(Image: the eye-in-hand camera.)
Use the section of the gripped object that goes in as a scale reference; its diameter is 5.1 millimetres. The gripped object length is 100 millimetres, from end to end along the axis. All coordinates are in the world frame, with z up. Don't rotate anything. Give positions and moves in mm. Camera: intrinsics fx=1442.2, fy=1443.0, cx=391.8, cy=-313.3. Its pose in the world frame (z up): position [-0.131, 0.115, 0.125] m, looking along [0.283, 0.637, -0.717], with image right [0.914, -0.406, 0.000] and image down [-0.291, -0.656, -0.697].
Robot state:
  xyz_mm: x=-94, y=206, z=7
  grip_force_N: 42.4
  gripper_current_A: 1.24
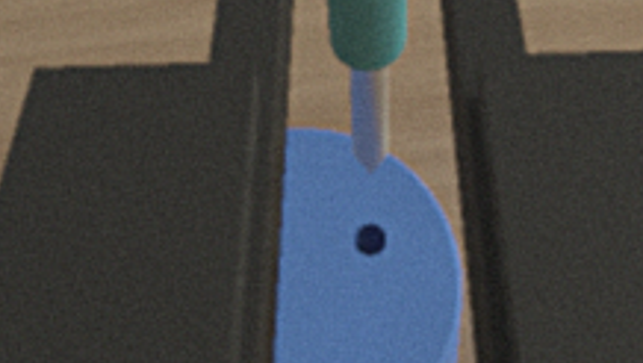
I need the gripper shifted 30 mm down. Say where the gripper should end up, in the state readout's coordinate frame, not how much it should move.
x=-94, y=206, z=-23
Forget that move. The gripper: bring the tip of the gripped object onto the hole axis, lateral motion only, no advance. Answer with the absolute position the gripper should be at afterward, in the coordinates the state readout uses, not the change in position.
x=-93, y=209, z=7
